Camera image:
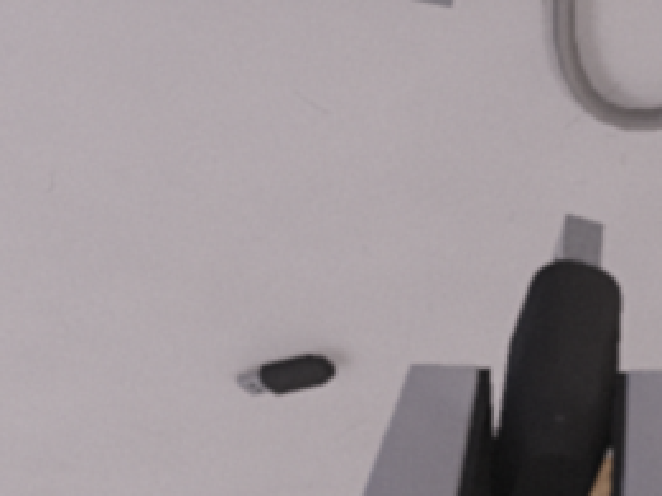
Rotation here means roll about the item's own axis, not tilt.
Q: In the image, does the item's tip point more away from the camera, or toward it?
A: Away

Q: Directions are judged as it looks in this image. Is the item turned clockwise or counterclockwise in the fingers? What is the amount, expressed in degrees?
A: Clockwise, 17°
